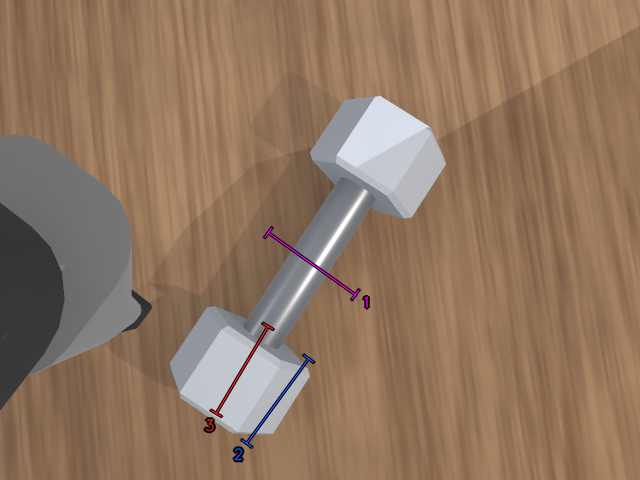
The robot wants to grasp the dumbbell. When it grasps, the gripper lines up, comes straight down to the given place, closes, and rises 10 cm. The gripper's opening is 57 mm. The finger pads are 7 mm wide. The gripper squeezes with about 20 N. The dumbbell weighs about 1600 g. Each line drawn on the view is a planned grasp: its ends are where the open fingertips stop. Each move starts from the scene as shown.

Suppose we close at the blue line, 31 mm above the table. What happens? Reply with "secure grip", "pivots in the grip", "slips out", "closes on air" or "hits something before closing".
slips out

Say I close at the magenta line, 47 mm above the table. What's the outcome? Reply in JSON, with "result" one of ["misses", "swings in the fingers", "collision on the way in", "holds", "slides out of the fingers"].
{"result": "misses"}
